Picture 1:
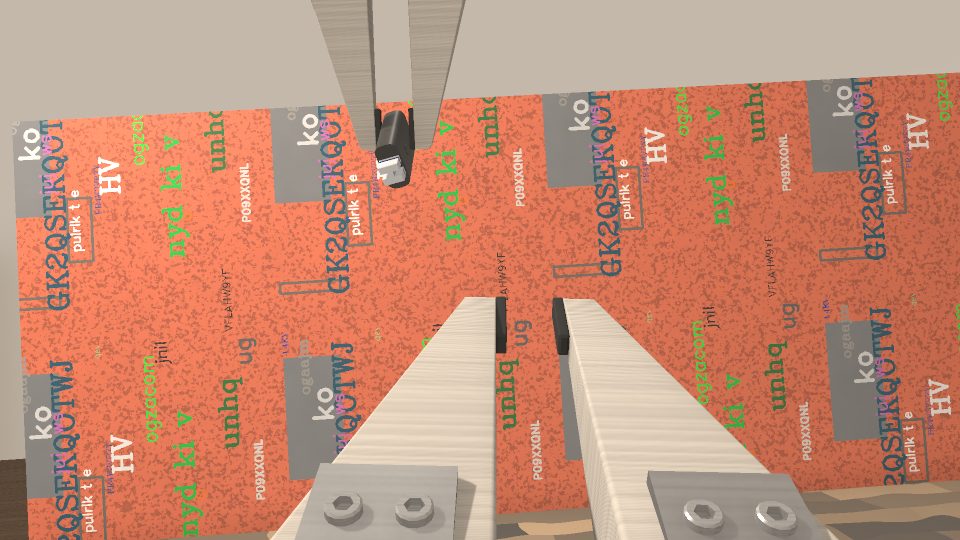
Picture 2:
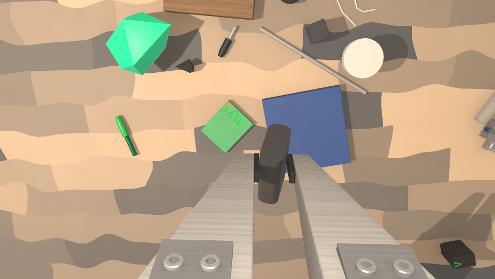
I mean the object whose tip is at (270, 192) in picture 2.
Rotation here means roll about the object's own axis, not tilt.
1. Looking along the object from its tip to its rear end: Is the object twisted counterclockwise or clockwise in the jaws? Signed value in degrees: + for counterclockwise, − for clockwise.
15.5

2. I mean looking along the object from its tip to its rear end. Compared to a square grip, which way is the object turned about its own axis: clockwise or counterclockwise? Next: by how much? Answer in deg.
15.5 degrees counterclockwise

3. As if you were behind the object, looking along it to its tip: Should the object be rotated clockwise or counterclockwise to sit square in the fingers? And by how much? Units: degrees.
15.5 degrees counterclockwise

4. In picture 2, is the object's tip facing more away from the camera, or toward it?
away
